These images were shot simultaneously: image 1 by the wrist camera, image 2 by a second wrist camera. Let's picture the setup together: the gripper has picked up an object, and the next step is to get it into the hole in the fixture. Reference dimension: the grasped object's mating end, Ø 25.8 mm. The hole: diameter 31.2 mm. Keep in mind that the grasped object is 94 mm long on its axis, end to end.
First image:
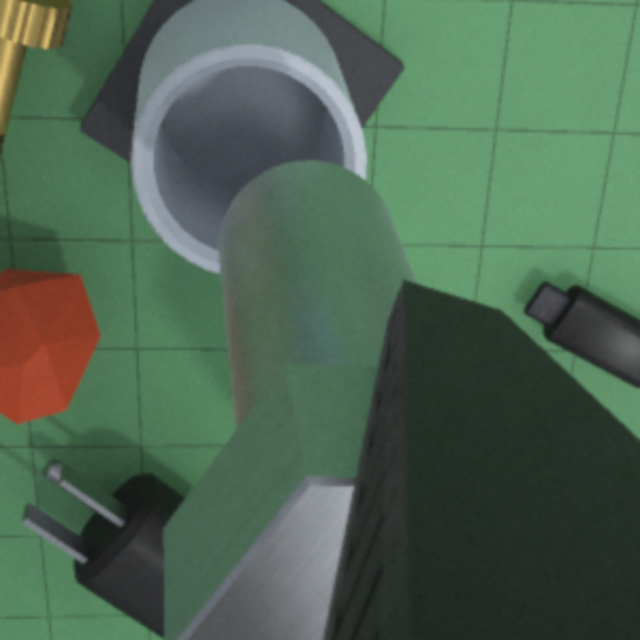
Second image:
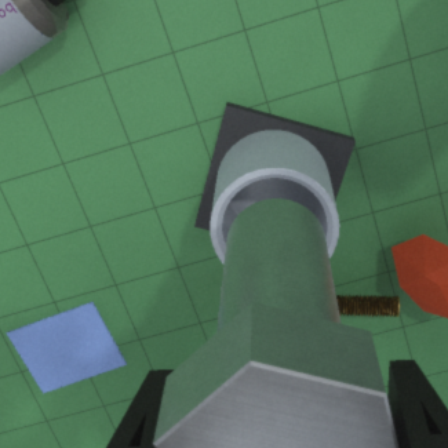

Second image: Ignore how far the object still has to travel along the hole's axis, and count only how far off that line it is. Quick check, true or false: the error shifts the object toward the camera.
True
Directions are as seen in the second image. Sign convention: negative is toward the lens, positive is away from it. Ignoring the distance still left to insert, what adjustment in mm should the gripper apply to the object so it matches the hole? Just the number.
7.5
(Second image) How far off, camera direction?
7.5 mm too close to the camera.
